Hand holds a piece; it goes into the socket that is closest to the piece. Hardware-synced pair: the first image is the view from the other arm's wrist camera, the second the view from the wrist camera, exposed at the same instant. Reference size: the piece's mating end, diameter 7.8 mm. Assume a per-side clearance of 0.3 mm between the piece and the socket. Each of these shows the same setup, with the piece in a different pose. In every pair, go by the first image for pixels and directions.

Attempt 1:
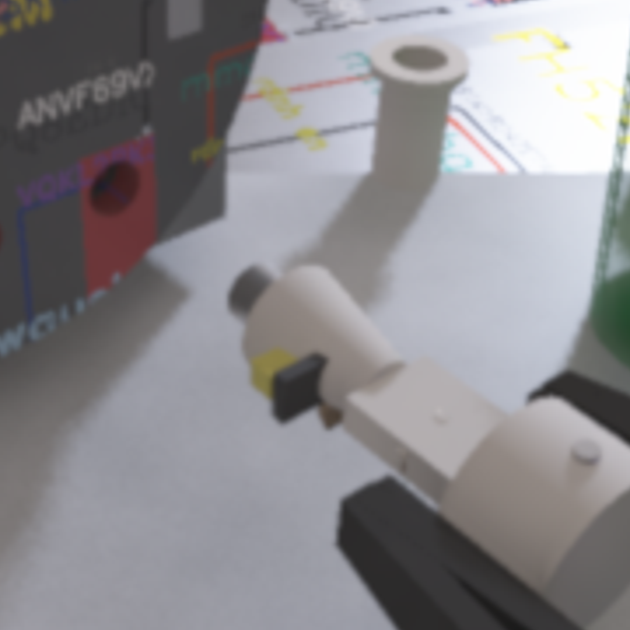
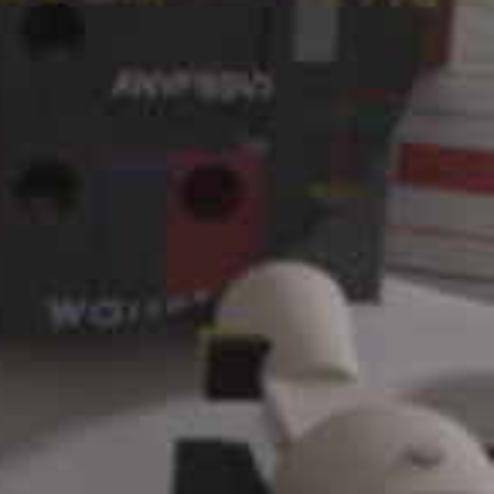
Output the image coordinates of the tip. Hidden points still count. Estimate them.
(250, 290)
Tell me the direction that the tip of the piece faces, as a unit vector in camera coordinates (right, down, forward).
[-0.62, -0.54, 0.56]

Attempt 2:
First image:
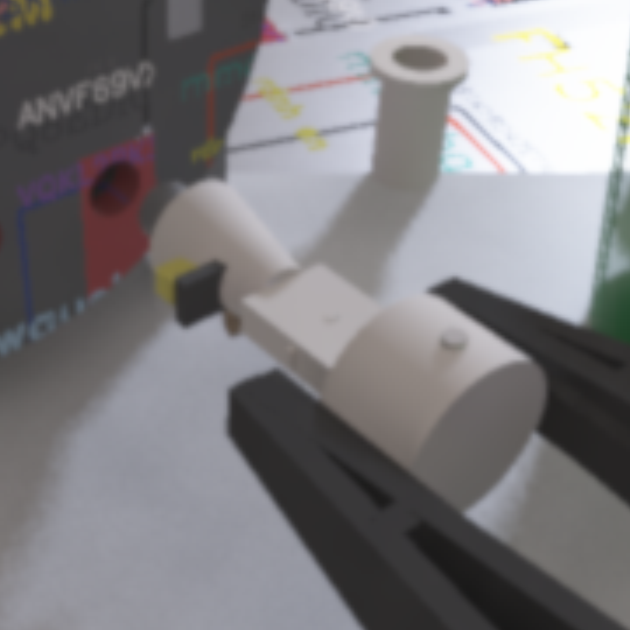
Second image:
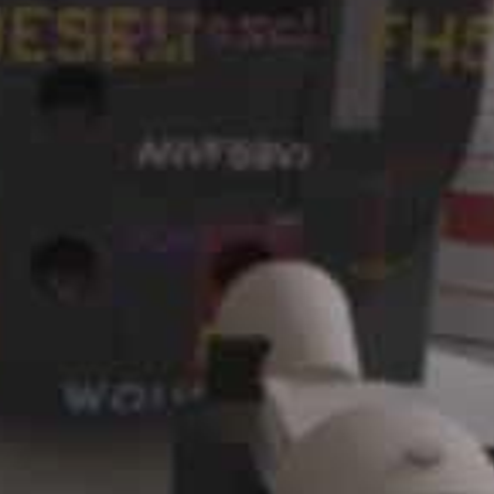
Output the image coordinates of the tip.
(161, 207)
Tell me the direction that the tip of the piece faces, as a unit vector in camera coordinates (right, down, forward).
[-0.62, -0.54, 0.56]

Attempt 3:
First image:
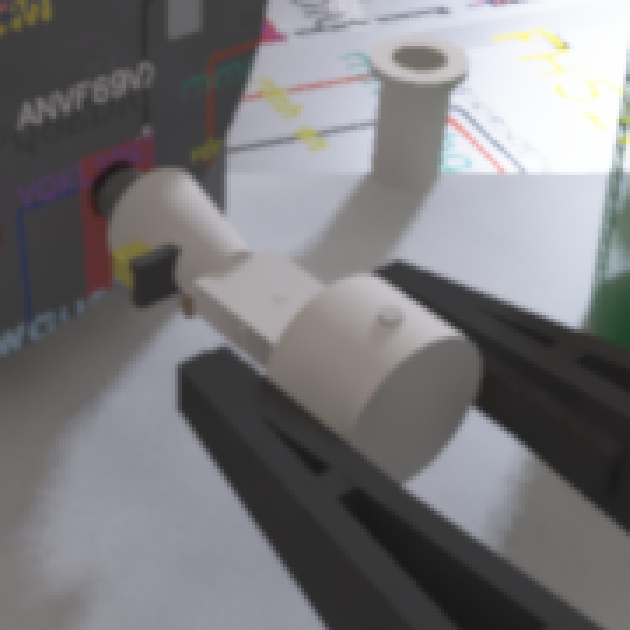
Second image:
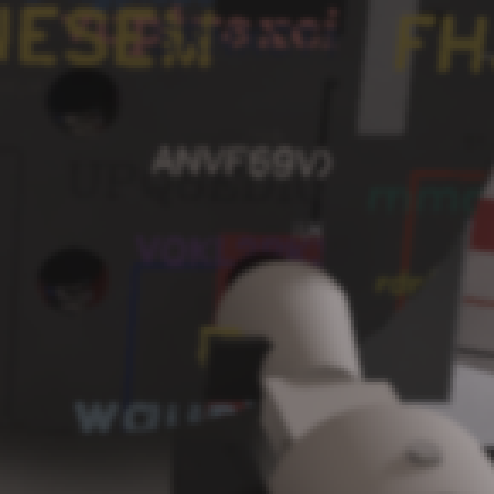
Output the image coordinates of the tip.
(122, 194)
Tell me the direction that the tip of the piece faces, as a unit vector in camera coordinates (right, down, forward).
[-0.62, -0.54, 0.56]
